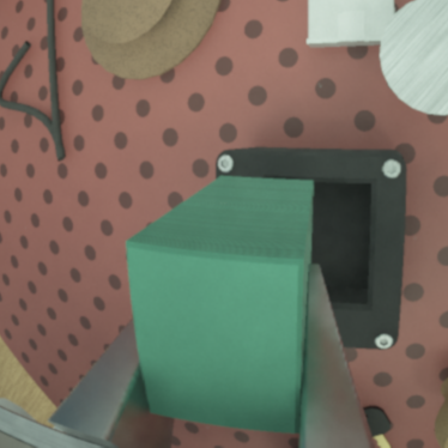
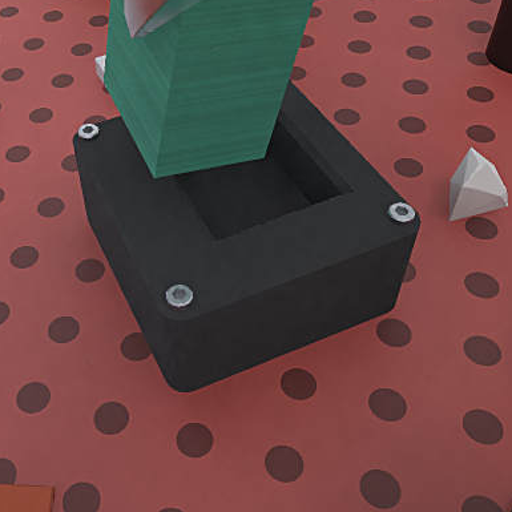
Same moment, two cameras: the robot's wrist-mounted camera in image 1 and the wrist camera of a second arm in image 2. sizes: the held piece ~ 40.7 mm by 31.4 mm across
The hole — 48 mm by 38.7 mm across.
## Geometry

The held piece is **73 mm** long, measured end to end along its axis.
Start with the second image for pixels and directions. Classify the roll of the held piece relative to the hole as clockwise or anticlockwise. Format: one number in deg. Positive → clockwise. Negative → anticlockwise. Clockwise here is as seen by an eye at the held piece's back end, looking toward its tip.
1
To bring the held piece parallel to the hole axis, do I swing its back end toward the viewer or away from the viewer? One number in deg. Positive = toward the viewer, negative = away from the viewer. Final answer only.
1
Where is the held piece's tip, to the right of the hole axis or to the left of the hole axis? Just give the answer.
Left
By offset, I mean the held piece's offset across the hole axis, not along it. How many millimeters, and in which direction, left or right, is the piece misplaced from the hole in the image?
16.7 mm, left
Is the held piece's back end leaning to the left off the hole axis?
No
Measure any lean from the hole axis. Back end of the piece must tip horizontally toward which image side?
Left
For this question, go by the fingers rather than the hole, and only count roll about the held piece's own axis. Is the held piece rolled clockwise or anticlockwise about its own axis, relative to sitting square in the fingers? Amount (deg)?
2° clockwise
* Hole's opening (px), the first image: [317, 245]
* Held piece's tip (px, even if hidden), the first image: [266, 235]
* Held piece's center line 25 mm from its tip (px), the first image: [254, 261]
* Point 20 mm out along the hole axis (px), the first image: [306, 261]
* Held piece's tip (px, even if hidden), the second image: [179, 120]
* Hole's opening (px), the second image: [239, 157]
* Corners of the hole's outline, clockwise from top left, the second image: [146, 129], [259, 92], [344, 189], [215, 235]
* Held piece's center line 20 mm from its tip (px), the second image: [191, 60]
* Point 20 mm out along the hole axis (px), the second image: [241, 102]
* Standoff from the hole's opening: 14.8 mm
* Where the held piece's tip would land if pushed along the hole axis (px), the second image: [181, 159]
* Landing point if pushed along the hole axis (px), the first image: [277, 226]
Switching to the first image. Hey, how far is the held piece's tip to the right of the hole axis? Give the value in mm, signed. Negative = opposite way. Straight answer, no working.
-15.3
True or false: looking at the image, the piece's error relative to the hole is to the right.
False
